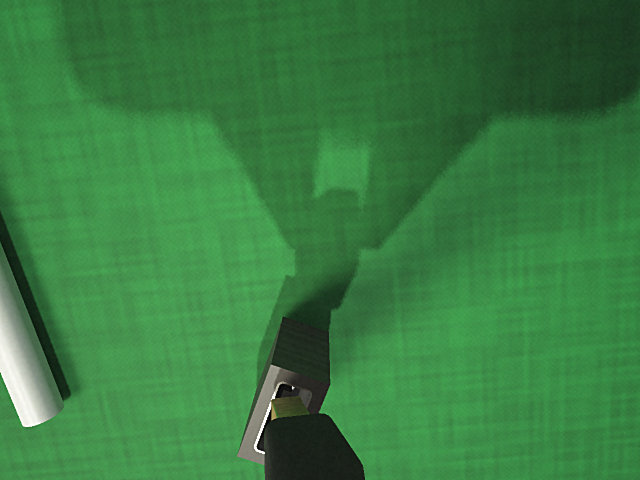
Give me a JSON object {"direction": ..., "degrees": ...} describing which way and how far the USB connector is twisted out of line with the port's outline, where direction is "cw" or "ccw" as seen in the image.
{"direction": "ccw", "degrees": 20}
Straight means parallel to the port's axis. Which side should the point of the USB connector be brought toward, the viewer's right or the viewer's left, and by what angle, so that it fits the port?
The viewer's right, 11°
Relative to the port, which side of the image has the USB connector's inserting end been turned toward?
Left
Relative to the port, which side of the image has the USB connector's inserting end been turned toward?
Left
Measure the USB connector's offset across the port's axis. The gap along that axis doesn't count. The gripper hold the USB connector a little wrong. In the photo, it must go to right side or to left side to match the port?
Left side
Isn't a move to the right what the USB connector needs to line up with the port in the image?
No
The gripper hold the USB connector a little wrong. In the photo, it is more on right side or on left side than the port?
Right side
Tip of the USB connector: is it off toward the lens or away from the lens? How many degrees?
Away from the lens, 16°
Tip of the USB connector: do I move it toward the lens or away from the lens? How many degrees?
Toward the lens, 16°
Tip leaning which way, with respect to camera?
Away from the camera.
